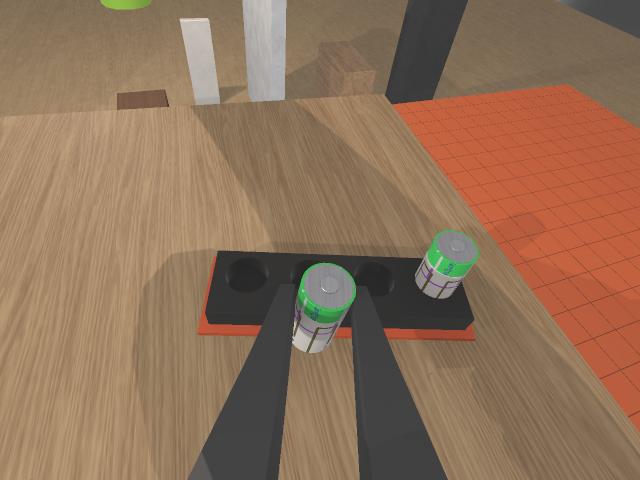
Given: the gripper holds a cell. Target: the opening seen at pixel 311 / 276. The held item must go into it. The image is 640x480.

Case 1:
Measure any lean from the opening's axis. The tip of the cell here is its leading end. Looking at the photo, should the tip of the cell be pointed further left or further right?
It should be pointed further right.
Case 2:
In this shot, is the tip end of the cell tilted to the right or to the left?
It's tilted to the left.
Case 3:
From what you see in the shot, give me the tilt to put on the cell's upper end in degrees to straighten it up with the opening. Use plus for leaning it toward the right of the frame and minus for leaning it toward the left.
-6°
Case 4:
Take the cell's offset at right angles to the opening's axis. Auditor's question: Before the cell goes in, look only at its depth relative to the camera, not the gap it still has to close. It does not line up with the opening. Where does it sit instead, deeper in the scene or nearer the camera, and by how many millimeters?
Nearer the camera, 37.5 mm
